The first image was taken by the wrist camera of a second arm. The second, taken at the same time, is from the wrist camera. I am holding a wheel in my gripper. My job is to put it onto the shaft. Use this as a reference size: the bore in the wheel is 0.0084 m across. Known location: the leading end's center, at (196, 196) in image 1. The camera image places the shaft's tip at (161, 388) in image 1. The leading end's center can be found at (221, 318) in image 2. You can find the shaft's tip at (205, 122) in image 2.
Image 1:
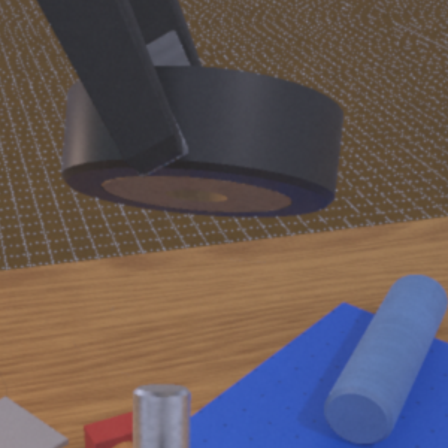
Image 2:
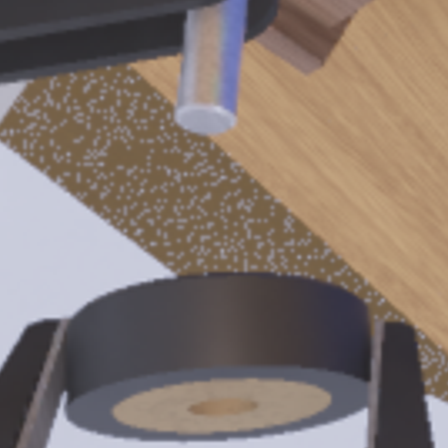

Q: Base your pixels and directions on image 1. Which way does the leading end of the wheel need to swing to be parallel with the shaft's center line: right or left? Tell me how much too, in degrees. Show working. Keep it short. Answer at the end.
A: Leading end at (196, 196)
10 mm back along its center line: (203, 121)
If it were straight, that would be at (196, 119)
The difference has a component of 6.6 px right
At about 7.45 px/mm, that's 6.6 / 7.45 = 0.9 mm
Its back end leans asin(0.9 / 10) = 5° that way, so its leading end points left
Answer: 5° right
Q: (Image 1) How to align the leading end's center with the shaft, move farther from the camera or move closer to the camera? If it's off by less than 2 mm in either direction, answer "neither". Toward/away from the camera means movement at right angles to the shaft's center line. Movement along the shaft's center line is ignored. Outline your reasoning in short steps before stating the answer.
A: Image 1: leading end at (196, 196), shaft at (161, 388)
Image 2: leading end at (221, 318), shaft at (205, 122)
Let g be the gap along the axis, d the offset away from image 1's camera, and s the offset to the right in image 1
s ≈ 4.5 mm
In image 1 it looks 26.1 mm out along the axis: 0.99 g + 0.16 d = 26.1
In image 2 it looks 4.7 mm across the axis (right is positive): 0.91 d + 0.42 s = 4.7
Solving: g = 25.9 mm, d = 3.1 mm
Answer: closer
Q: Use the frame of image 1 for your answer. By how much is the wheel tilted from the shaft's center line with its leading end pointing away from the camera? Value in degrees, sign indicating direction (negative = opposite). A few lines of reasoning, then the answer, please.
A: Leading end at (196, 196)
10 mm back along its center line: (203, 121)
If it were straight, that would be at (196, 119)
The difference has a component of 1.1 px farther from the camera
At about 1.3 px/mm, that's 1.1 / 1.3 = 0.8 mm
Its back end leans asin(0.8 / 10) = 5° that way, so its leading end points closer to the camera
Answer: -5
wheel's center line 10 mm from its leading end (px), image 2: (223, 397)
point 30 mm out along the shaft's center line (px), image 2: (180, 338)
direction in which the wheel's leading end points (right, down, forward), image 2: [-0.10, -0.90, 0.42]
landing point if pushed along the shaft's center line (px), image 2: (239, 135)
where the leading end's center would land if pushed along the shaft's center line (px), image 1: (194, 384)
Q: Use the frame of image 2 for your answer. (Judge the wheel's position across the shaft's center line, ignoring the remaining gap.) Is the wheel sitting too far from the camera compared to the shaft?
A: Yes
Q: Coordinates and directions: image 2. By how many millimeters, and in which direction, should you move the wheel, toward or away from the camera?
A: 2.9 mm toward the camera
